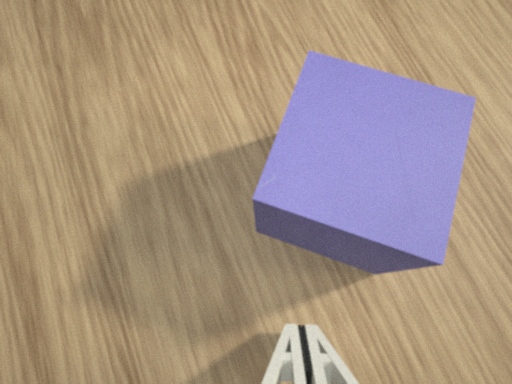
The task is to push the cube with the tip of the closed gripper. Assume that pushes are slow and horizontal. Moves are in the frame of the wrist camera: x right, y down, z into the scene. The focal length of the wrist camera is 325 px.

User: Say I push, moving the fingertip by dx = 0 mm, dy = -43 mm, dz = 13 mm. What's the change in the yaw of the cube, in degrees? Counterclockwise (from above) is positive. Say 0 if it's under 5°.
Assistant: -16
